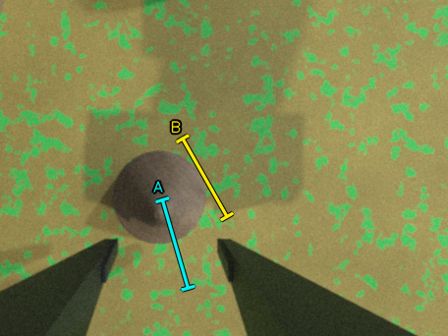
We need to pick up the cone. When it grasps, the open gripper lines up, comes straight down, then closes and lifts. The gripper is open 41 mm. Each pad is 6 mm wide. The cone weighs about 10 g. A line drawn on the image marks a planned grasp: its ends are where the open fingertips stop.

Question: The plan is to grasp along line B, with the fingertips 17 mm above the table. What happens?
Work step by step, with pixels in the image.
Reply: Open fingertips: (182, 138) and (226, 216)
Way in: clear.
Between the pads: nothing. They close 13 mm to the side of it.
Answer: The fingers miss it, and close on air.
